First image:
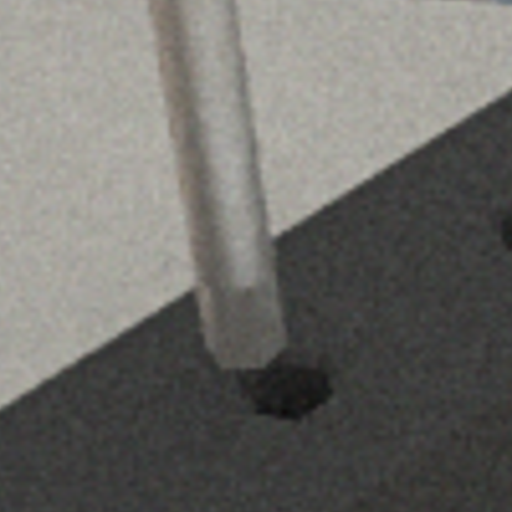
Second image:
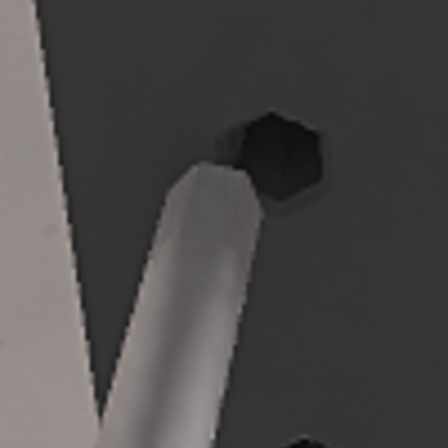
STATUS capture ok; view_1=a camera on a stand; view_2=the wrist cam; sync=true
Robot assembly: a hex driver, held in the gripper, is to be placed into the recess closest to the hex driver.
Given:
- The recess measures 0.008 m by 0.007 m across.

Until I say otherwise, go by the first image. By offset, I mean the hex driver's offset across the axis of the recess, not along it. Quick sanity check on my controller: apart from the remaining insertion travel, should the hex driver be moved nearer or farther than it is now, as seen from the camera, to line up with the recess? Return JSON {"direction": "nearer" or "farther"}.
{"direction": "nearer"}
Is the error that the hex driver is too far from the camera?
Yes
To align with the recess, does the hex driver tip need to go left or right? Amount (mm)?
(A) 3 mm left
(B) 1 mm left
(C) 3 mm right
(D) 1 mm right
C
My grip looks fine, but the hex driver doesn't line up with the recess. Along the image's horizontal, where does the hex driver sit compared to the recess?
To the left of it.
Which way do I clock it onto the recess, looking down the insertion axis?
Clockwise
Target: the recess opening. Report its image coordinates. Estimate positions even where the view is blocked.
(290, 385)
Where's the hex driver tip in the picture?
(246, 348)
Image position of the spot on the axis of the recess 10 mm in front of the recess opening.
(278, 302)
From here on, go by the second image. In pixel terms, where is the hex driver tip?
(216, 197)
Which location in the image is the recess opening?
(274, 163)
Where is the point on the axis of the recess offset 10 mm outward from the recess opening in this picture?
(258, 239)
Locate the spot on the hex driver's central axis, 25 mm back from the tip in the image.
(161, 416)
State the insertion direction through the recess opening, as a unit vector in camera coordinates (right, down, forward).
[0.11, -0.41, 0.91]
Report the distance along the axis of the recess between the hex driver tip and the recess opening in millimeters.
3 mm
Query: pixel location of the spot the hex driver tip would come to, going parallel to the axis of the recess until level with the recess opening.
(221, 177)
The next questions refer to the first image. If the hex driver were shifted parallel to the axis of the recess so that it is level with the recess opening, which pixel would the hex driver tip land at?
(249, 370)
